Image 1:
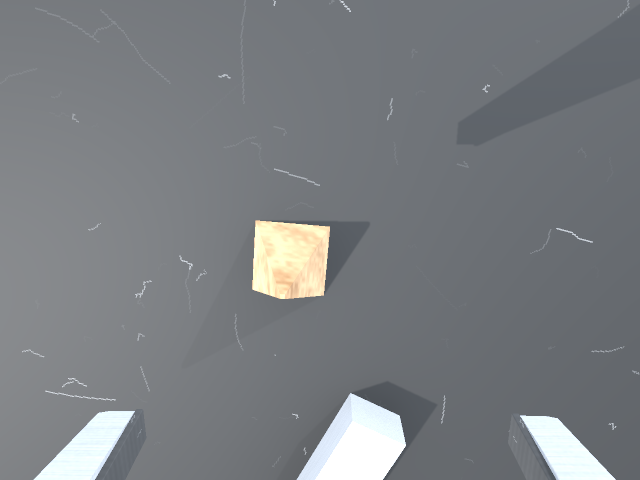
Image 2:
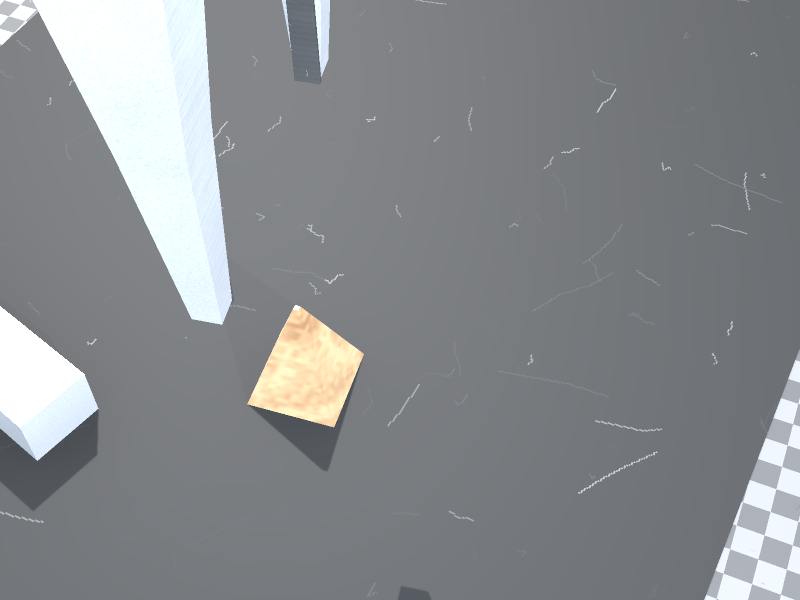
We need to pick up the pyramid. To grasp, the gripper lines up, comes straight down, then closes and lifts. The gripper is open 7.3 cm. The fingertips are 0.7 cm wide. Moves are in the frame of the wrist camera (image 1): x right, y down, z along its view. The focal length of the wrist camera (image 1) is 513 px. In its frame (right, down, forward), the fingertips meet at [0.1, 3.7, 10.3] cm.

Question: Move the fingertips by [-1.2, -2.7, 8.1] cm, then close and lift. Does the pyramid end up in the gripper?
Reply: Yes
